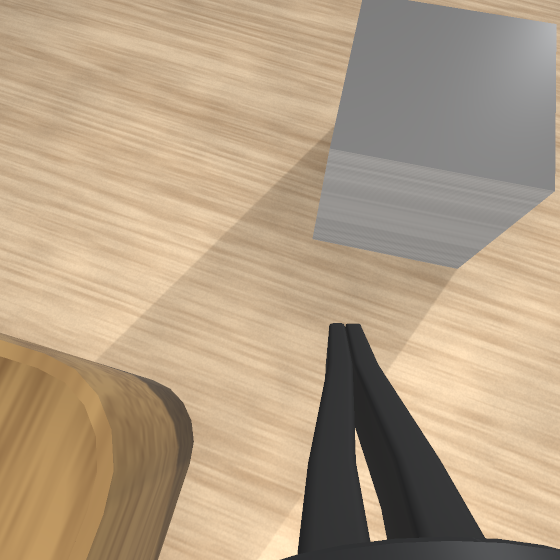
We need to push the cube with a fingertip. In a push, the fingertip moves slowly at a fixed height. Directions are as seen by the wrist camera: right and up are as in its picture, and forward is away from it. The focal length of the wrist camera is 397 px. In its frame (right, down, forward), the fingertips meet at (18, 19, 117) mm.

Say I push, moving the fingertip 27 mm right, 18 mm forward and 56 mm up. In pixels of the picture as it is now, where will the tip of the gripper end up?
(414, 172)

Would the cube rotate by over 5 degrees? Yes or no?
No

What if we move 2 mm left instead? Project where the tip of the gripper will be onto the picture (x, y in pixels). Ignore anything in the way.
(335, 344)

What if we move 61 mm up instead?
(342, 138)
